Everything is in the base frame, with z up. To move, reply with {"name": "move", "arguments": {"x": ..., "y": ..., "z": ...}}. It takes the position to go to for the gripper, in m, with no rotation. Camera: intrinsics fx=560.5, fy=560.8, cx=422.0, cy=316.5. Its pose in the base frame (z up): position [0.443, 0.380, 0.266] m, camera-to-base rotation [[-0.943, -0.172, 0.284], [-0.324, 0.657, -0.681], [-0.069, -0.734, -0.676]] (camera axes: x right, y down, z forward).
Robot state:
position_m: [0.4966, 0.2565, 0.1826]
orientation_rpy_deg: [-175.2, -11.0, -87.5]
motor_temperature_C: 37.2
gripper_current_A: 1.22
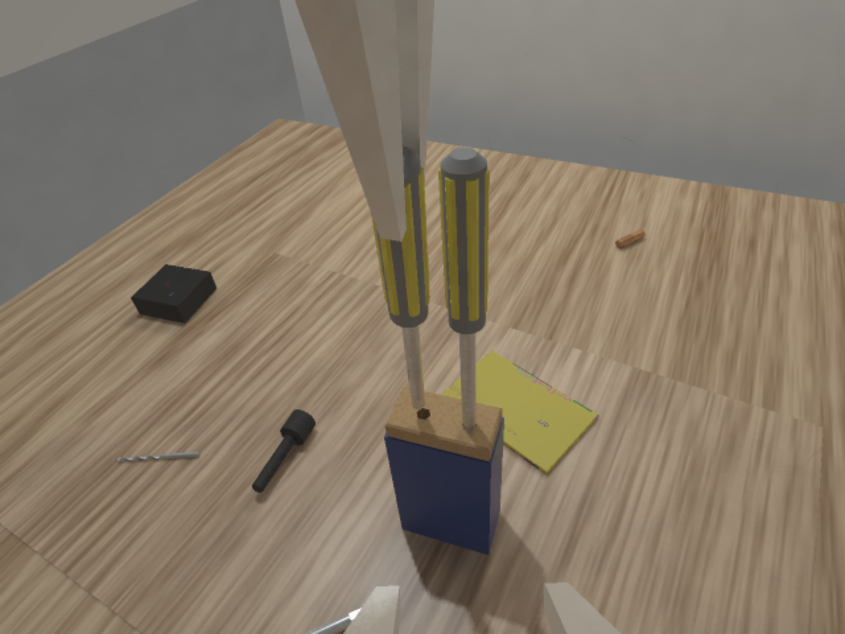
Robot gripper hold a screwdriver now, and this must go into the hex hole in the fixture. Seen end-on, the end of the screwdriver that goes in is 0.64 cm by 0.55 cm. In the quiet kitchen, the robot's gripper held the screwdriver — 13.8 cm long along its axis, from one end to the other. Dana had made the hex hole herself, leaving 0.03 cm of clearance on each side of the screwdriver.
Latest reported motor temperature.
37.2 C
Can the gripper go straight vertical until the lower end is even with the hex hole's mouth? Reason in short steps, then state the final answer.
Now at [0.4966, 0.2565, 0.1826]
Move by [0.0000, 0.0000, -0.0076]
x: 0.4966 + 0.0000 = 0.4966
y: 0.2565 + 0.0000 = 0.2565
z: 0.1826 - 0.0076 = 0.1750
=> {"name": "move", "arguments": {"x": 0.4966, "y": 0.2565, "z": 0.1750}}
